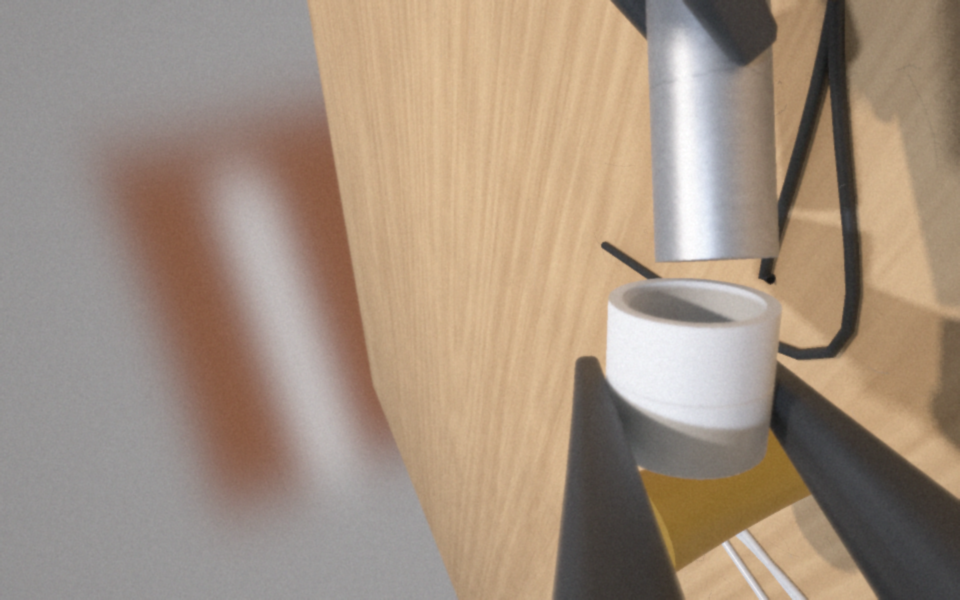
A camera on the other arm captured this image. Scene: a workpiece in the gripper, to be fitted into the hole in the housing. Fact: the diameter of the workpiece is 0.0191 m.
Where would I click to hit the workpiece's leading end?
x=715, y=259

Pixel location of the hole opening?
x=692, y=300

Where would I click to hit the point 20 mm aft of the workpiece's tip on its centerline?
x=711, y=136

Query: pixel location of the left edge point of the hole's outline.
x=629, y=295

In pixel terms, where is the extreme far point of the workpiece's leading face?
x=716, y=260

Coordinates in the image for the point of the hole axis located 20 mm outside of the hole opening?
x=701, y=169

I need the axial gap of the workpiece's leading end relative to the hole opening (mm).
4.6

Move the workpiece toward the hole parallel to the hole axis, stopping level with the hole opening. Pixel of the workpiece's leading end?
x=713, y=286

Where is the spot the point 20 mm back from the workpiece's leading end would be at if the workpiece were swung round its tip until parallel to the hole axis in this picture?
x=725, y=133

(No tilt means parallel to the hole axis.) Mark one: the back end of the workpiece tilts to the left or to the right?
left

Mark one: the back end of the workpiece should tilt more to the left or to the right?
right

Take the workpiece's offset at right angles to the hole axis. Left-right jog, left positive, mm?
3.0 mm

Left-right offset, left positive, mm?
-3.0 mm

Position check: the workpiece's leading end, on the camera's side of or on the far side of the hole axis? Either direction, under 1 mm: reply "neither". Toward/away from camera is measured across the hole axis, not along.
far side

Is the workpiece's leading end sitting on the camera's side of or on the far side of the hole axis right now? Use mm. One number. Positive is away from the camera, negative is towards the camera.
8.5

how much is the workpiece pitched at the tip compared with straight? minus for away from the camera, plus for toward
+15°
